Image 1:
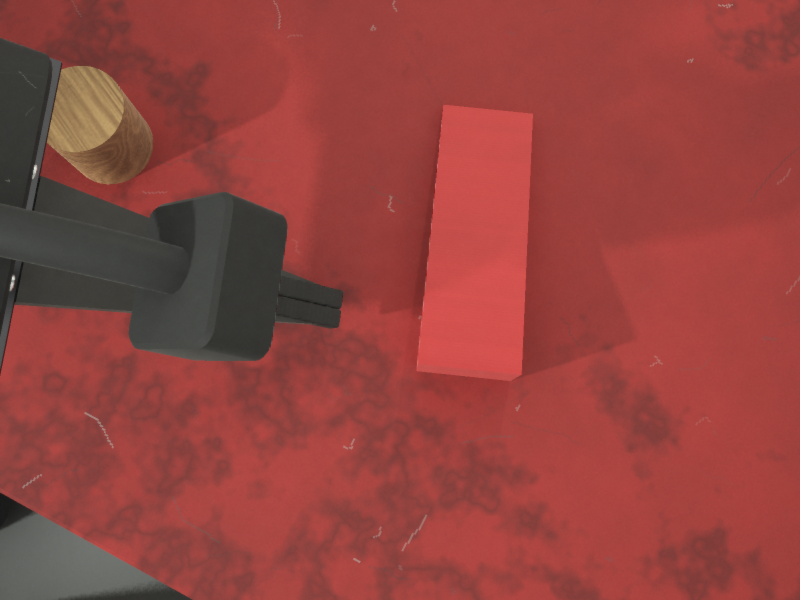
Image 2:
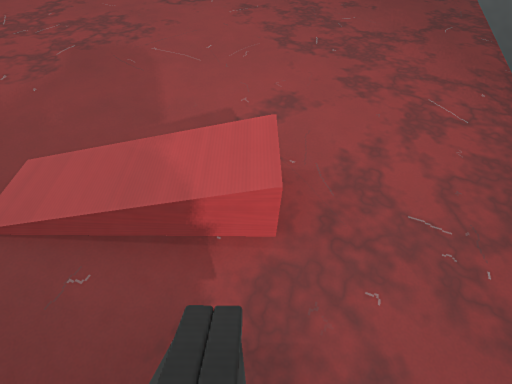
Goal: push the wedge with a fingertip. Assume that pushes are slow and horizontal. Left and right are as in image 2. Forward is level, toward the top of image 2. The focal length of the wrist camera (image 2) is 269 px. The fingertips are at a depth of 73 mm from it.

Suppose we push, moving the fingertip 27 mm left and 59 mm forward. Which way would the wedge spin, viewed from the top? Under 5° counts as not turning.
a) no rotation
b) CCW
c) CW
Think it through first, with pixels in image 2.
The push goes from (214, 316) to (163, 163).
In image 2, it goes mostly up.
The center of mass is at (172, 181). Projected to the push's height, it's at (169, 172).
The push's line passes through the center of mass.
Pushing up, through the center of mass, slides it with almost no turn.
Answer: a
